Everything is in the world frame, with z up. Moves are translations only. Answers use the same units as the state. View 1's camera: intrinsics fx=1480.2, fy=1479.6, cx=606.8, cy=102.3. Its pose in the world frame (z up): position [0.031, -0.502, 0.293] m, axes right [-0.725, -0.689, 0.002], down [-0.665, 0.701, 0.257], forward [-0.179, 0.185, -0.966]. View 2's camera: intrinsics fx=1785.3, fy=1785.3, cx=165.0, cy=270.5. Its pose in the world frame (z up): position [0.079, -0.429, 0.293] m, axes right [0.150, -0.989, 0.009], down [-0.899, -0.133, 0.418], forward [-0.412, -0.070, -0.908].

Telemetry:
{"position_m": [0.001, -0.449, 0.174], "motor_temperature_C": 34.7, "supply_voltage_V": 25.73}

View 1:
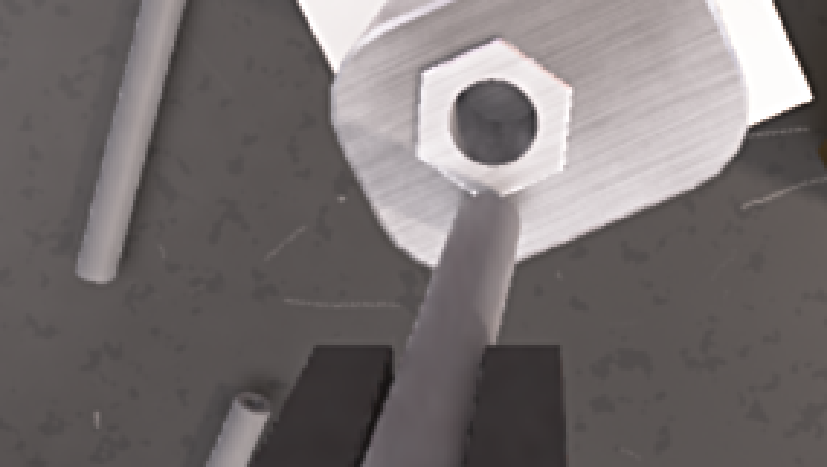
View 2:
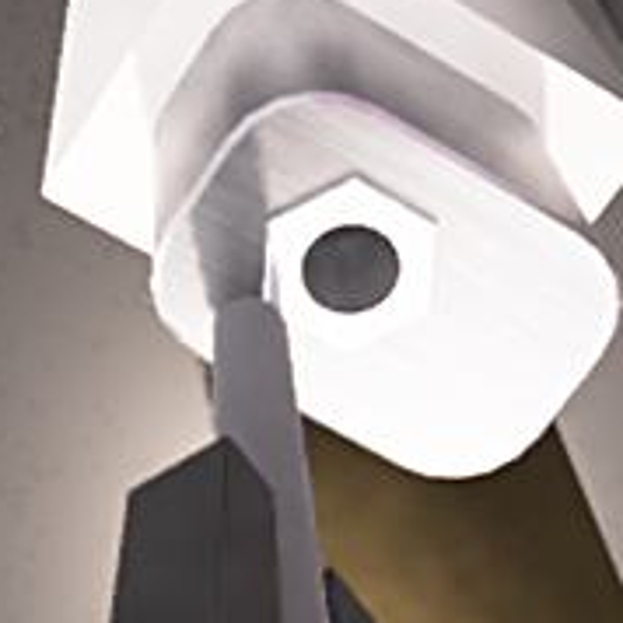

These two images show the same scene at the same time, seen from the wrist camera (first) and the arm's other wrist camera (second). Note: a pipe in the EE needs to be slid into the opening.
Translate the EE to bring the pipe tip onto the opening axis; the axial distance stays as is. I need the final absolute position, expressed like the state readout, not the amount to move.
[0.009, -0.458, 0.174]
